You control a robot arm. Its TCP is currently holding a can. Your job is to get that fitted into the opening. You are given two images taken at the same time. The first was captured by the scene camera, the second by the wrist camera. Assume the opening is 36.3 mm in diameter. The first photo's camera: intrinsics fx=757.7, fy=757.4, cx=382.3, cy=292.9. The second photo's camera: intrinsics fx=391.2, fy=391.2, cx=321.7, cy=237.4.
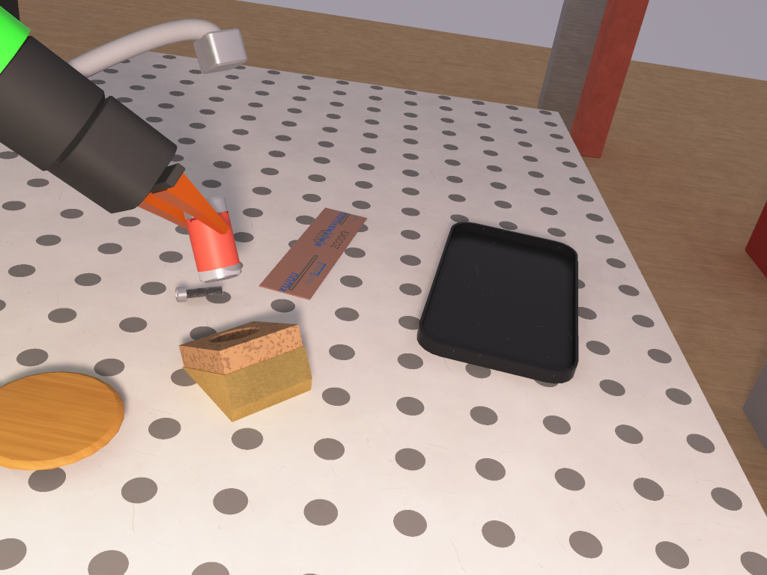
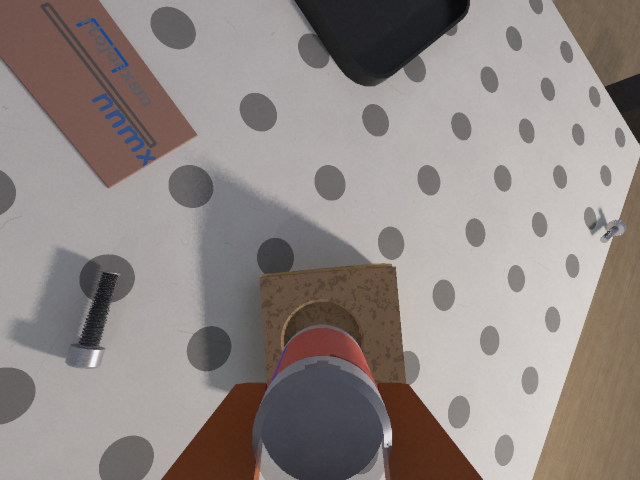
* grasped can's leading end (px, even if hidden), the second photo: [322, 366]
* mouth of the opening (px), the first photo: [234, 334]
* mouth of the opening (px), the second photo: [322, 341]
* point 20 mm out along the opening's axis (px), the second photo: [322, 351]
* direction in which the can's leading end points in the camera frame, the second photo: [0.00, 0.05, 1.00]
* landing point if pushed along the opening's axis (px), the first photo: [234, 334]
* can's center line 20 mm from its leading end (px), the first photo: [215, 251]

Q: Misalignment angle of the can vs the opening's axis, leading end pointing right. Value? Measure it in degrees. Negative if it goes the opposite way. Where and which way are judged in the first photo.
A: 0
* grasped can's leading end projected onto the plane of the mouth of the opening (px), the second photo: [322, 341]
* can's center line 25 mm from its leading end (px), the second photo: [322, 389]
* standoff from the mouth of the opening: 4.2 cm
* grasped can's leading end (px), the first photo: [221, 278]

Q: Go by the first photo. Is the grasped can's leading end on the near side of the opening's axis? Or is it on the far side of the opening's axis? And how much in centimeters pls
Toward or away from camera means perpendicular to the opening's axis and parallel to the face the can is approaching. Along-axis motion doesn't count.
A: 0.0 cm
